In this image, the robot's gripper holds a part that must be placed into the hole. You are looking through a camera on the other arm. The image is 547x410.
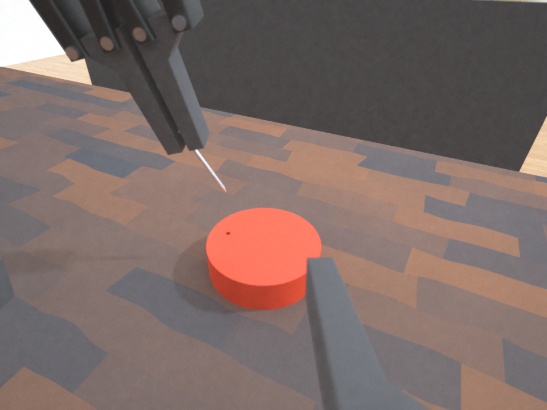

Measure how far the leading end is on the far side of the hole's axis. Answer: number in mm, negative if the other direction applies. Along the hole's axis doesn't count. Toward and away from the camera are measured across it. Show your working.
Leading end at (226, 192), hole at (228, 233)
Gap along the axis ≈ 25.4 mm
Pushed straight in, it lands at (229, 230)
Its miss has a component of 3.0 px away from the camera
Scale that way ≈ 1.16 px/mm
Offset = 3.0 / 1.16 = 2.6 mm
Answer: 2.6
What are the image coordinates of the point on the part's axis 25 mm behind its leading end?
(197, 153)
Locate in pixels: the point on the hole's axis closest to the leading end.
(225, 195)
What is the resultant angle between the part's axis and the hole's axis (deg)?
29°
